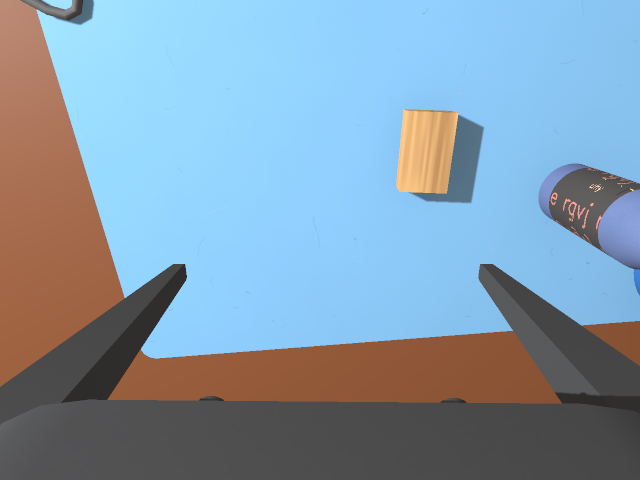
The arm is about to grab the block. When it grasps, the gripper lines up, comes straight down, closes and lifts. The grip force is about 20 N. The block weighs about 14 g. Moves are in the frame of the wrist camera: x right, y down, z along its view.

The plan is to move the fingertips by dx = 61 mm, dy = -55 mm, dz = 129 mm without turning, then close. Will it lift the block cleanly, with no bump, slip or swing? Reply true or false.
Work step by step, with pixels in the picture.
Open fingertips: (344, 171) and (499, 170)
Their height above the table: 8 mm
Way in: clear.
The fingers overlap it by 8 mm from their tips.
Width at the pads: 29 mm
Once gripped, the pads press on it head-on.
Weight: about 14 g
Center of mass: (425, 151), 12 mm horizontally from the middle of where it's gripped
The pads can hold that.
Answer: true
